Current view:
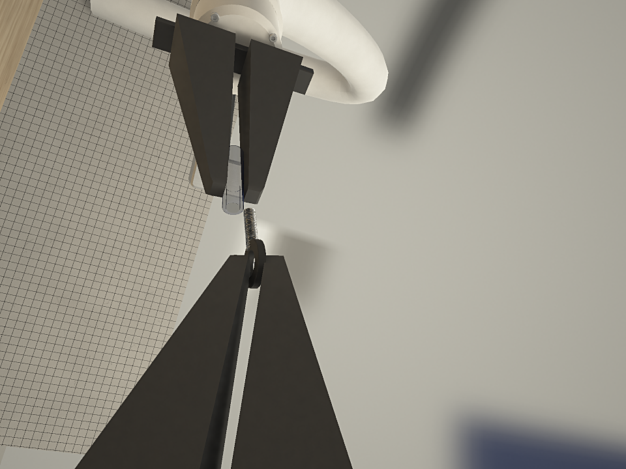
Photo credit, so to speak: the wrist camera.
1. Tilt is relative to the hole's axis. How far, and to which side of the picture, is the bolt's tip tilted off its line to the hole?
3° to the left

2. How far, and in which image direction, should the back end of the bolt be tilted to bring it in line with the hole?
3° to the left

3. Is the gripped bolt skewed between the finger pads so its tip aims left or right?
Left

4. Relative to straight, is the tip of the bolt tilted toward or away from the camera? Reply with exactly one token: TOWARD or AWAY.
TOWARD

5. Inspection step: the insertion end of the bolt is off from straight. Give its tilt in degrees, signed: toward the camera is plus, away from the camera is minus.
10°
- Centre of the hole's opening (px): (233, 208)
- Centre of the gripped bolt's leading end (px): (249, 210)
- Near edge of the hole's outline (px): (232, 203)
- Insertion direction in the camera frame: [-0.12, -0.75, 0.65]
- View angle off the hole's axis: 45 degrees
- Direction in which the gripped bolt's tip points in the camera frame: [-0.15, -0.85, 0.50]
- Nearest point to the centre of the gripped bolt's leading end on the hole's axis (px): (233, 210)
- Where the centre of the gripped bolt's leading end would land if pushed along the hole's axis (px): (249, 208)
